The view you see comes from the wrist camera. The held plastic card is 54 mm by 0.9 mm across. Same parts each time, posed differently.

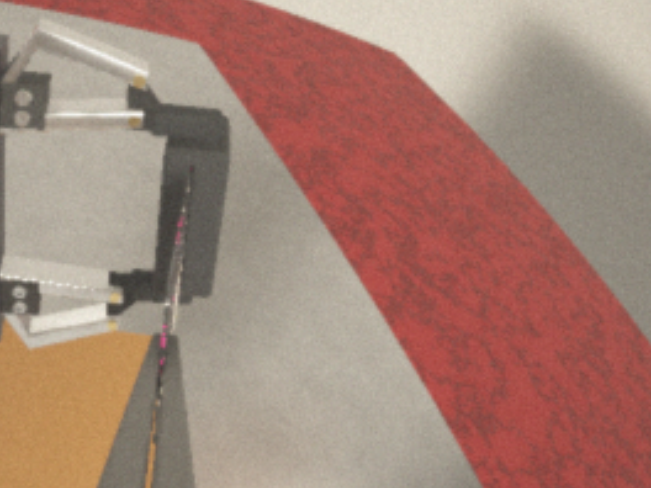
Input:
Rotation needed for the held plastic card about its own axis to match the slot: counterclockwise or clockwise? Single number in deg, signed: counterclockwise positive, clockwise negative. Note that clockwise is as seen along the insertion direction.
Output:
0
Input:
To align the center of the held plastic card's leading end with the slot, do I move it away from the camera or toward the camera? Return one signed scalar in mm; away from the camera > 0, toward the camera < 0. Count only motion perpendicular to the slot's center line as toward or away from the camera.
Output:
0
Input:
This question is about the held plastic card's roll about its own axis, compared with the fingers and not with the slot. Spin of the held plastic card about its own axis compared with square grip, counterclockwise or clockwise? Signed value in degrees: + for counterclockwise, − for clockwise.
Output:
0
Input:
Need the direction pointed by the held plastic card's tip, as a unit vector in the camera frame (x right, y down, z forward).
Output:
[0.05, -0.55, 0.83]
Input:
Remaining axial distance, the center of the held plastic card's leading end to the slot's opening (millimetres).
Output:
4 mm

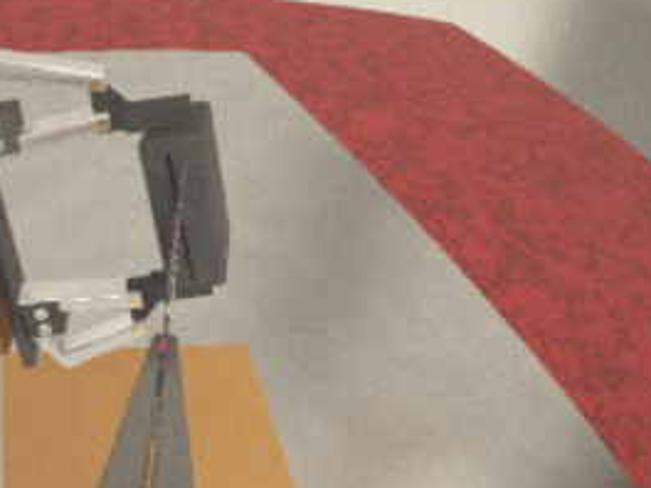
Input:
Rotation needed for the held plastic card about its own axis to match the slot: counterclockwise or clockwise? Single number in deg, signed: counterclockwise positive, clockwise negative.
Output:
15
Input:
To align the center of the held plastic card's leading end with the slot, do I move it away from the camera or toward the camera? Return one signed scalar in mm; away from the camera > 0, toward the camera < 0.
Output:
0
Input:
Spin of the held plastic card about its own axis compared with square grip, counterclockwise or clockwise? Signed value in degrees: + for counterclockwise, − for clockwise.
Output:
0
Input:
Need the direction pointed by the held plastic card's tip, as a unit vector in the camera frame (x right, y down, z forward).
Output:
[0.03, -0.60, 0.80]
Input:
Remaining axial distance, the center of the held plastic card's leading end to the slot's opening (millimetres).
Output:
3 mm

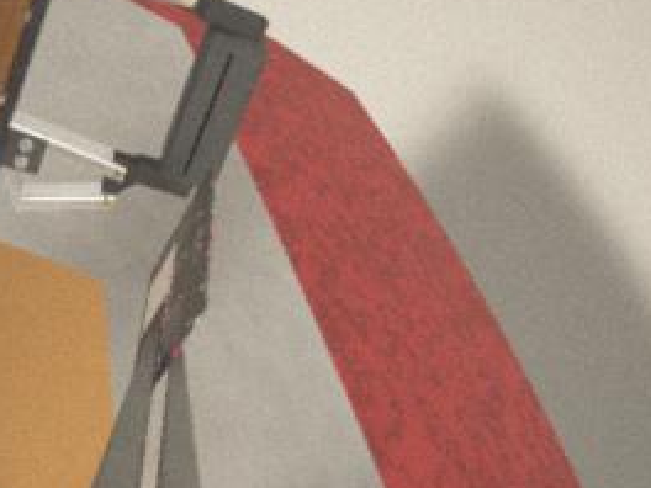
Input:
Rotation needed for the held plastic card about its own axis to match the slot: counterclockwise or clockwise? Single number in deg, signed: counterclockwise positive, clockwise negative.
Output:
7
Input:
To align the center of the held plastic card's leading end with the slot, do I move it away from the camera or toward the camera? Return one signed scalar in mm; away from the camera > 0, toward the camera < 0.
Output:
-31
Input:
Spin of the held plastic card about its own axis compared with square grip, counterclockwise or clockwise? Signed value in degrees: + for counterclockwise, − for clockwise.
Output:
-21
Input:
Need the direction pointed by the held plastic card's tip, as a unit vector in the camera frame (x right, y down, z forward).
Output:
[0.04, -0.63, 0.77]
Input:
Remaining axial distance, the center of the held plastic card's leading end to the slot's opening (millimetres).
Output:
Hard to tell from this far: about 9 to 36 mm. A closer look would settle it.

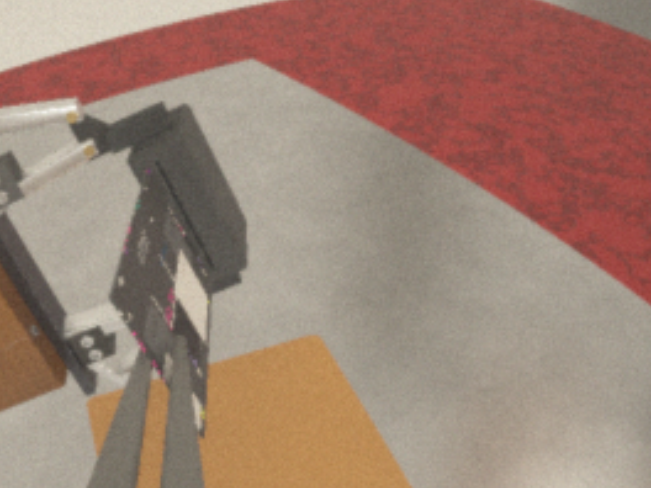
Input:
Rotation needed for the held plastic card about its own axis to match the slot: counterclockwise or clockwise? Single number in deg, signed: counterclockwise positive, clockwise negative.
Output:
0
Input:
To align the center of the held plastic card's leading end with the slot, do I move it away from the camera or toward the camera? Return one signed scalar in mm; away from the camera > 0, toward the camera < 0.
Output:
3
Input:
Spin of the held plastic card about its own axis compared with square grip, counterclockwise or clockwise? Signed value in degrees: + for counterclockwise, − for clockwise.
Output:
32
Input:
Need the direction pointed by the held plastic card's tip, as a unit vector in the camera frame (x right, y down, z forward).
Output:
[0.04, -0.59, 0.81]
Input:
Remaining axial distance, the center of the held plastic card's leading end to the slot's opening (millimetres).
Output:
13 mm

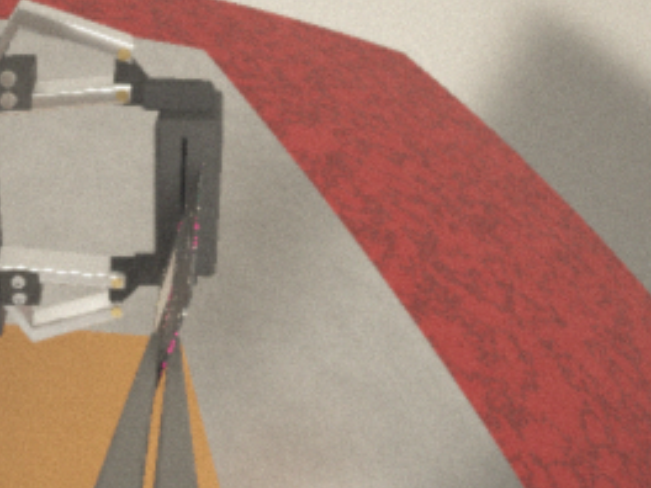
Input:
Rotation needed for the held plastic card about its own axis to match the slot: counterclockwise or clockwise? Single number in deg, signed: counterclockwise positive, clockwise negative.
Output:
16
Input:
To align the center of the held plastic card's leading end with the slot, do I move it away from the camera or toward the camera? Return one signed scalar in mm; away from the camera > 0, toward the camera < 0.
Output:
-7
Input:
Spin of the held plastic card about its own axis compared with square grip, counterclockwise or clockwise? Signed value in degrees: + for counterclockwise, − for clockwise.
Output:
-12
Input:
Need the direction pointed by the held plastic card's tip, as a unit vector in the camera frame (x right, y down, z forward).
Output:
[0.03, -0.60, 0.80]
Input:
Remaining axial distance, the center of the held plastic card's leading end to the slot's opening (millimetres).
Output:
1 mm

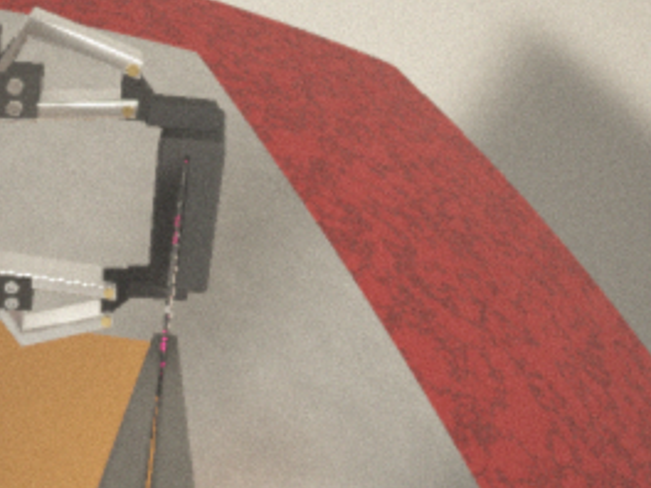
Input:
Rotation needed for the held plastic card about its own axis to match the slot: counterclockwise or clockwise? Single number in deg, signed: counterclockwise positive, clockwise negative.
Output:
0
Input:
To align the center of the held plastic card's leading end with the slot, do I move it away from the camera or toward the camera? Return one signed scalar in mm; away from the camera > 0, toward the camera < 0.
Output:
0
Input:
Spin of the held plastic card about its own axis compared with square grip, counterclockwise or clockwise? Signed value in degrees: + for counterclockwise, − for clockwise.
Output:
0
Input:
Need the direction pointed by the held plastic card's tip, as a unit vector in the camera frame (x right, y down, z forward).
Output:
[0.03, -0.60, 0.80]
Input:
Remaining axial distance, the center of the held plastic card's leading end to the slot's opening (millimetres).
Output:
1 mm

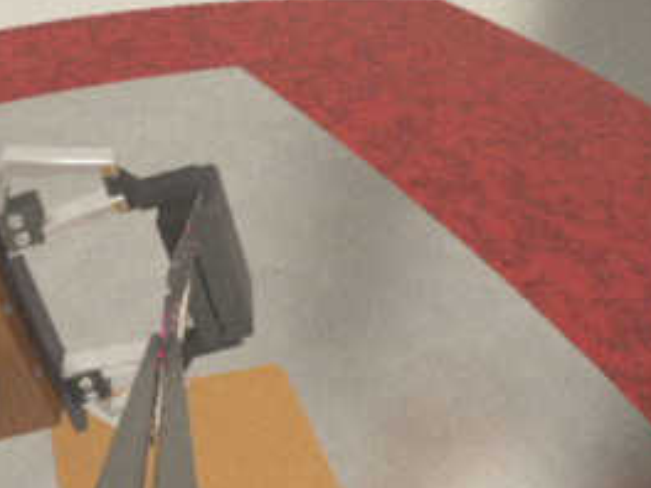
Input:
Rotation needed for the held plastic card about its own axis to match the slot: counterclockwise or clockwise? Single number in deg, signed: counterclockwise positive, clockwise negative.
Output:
23
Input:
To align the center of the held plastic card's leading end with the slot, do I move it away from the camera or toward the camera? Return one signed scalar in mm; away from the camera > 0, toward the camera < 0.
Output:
15
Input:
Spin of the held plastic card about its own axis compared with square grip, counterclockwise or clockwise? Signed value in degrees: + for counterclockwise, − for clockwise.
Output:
0
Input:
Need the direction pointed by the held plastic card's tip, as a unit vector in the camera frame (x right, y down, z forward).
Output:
[0.09, -0.43, 0.90]
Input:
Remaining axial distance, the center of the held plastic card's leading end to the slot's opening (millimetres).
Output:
5 mm

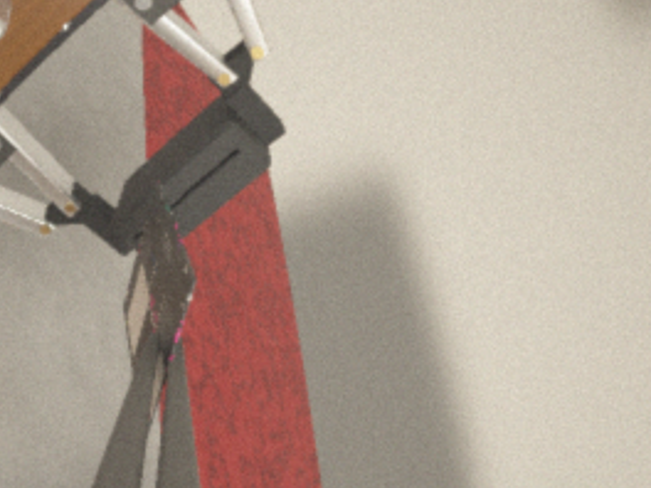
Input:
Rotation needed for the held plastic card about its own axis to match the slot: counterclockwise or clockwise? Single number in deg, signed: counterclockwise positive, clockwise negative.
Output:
-29
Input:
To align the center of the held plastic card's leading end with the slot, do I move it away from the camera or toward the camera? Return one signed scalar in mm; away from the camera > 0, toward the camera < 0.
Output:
-20
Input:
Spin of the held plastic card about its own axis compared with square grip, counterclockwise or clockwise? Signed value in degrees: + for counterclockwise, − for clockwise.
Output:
-10
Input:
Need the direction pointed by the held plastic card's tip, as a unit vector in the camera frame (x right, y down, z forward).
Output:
[-0.17, -0.50, 0.85]
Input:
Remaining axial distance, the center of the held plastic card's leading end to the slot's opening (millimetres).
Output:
7 mm
